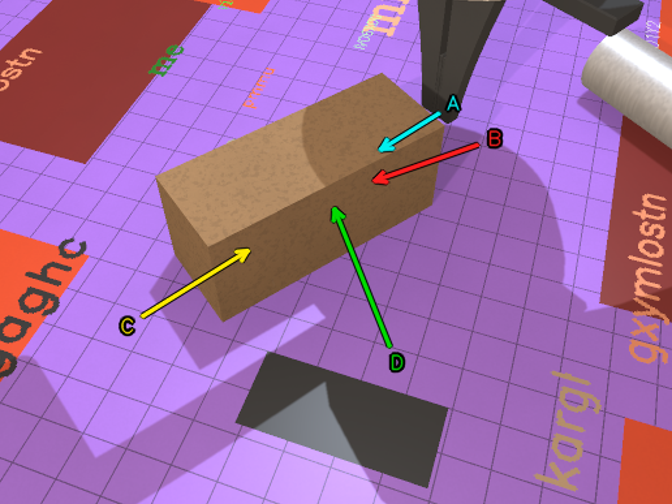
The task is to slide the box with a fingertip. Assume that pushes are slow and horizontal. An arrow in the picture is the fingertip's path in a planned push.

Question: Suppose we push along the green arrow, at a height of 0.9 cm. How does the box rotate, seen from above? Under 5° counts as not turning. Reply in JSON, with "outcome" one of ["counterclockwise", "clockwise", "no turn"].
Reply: {"outcome": "counterclockwise"}

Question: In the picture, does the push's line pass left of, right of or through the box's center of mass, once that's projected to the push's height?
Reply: Right of it

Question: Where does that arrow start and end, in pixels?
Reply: From (389, 346) to (334, 209)
